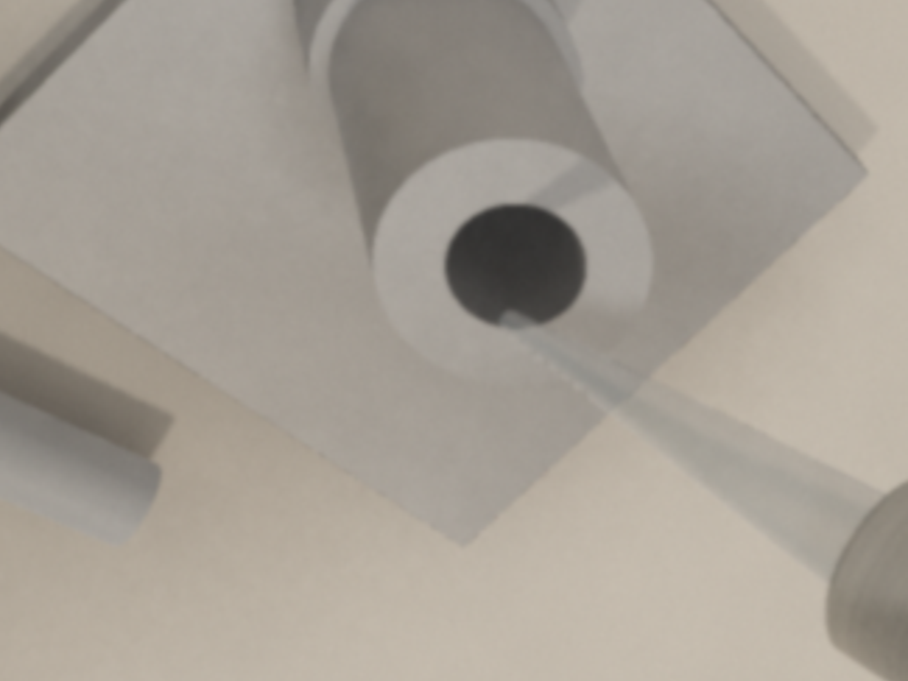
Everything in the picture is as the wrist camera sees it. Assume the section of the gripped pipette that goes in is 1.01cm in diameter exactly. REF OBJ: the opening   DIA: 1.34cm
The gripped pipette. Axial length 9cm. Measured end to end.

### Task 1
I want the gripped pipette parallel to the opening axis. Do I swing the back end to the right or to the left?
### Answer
left

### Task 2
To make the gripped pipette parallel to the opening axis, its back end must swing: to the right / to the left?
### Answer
left

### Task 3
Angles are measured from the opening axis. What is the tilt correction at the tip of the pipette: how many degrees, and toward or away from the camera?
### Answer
15° away from the camera

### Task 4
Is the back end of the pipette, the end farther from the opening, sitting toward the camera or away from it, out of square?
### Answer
Away from it

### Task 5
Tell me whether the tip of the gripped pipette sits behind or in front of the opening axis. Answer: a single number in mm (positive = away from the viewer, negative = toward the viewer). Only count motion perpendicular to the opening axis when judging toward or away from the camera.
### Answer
0.4
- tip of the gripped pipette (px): (507,320)
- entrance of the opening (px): (517,267)
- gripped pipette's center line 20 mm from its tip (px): (664,418)
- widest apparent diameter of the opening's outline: 143 px
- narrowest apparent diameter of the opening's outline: 125 px
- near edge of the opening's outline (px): (495,205)
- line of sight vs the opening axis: 27°
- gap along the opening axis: 8.8 mm
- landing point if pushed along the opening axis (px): (493,277)
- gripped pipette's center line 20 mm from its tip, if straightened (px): (544,429)
